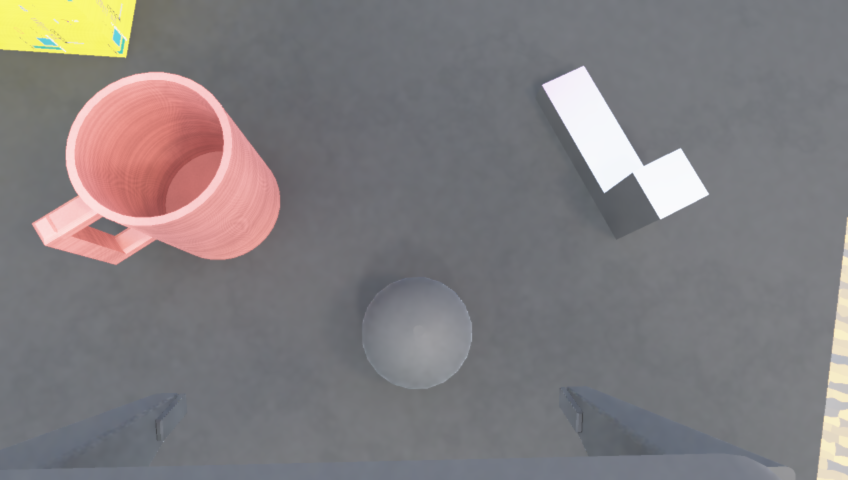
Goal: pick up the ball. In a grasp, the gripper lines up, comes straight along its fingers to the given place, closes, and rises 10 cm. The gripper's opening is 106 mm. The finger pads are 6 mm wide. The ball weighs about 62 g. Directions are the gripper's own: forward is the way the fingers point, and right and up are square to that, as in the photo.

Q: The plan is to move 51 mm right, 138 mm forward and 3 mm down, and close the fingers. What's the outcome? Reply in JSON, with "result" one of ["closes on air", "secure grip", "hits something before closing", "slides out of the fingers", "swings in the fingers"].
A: {"result": "hits something before closing"}

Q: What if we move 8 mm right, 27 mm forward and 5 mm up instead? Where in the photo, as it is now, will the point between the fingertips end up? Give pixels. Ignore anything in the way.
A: (403, 347)

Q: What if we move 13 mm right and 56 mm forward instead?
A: (414, 333)

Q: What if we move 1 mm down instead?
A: (376, 403)

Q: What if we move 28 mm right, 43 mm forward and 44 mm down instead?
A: (455, 453)
